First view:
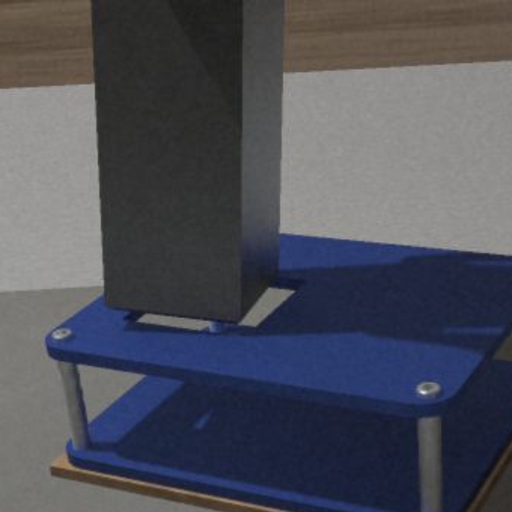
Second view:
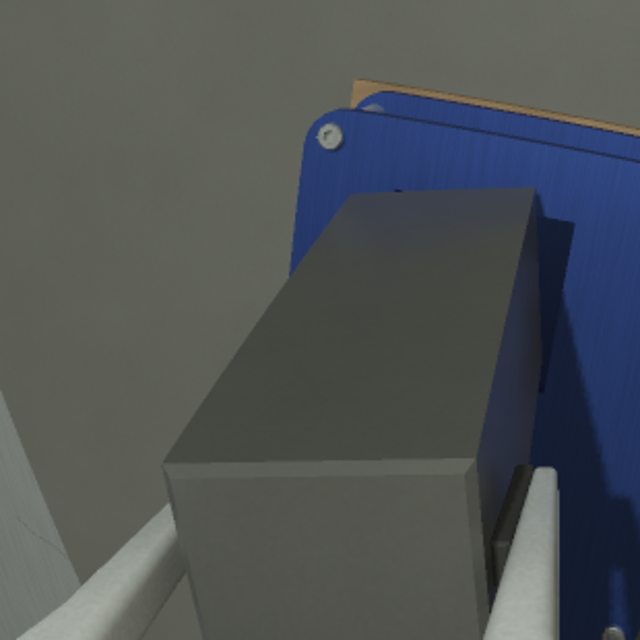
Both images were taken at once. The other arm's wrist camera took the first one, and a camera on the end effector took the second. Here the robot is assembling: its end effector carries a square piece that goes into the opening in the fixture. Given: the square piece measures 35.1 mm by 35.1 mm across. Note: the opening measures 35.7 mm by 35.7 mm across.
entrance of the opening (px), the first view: (215, 299)
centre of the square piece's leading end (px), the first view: (194, 294)
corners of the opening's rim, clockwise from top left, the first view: (121, 319), (190, 267), (307, 280), (244, 336)
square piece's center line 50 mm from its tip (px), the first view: (192, 96)
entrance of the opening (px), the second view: (470, 292)
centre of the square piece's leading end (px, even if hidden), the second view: (448, 275)
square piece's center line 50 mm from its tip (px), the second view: (408, 384)
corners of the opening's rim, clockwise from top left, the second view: (395, 189), (575, 222), (543, 393), (372, 359)
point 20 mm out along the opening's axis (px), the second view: (449, 322)
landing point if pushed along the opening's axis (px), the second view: (451, 271)
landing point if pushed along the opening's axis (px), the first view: (195, 304)

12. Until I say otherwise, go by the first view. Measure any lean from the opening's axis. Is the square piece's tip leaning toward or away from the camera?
It's leaning toward the camera.

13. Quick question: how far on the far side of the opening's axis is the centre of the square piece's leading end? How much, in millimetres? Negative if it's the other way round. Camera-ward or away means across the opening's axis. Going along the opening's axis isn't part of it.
-1.8

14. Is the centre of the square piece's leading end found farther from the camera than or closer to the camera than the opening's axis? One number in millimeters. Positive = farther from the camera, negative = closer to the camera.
-1.8

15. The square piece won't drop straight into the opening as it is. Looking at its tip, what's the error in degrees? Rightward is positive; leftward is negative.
-6.1°

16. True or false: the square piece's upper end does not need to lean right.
true

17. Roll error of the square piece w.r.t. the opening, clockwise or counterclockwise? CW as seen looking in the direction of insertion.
counterclockwise

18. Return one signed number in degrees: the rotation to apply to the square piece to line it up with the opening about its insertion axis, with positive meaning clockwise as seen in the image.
11.4

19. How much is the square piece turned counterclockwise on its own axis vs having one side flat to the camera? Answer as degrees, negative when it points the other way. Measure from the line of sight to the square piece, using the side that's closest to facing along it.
-18.7

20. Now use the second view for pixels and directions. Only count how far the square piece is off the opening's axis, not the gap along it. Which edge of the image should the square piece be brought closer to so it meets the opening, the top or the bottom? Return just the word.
bottom
